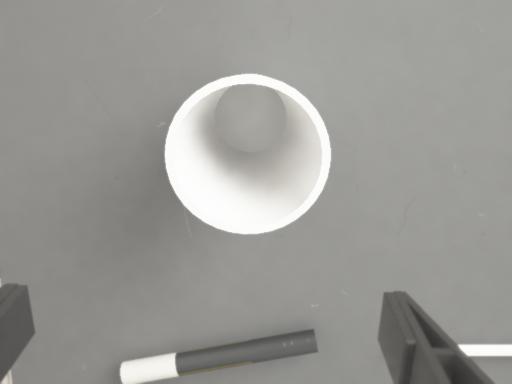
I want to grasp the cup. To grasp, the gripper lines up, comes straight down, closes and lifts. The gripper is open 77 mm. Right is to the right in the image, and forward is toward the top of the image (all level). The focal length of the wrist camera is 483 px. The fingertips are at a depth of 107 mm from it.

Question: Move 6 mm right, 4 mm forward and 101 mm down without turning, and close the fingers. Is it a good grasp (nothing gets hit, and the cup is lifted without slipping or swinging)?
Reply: No.

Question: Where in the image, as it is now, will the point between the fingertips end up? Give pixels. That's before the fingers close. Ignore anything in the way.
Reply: [244, 161]

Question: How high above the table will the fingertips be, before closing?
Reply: 97 mm

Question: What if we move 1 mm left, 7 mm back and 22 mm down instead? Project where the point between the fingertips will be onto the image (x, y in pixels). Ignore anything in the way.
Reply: [210, 287]
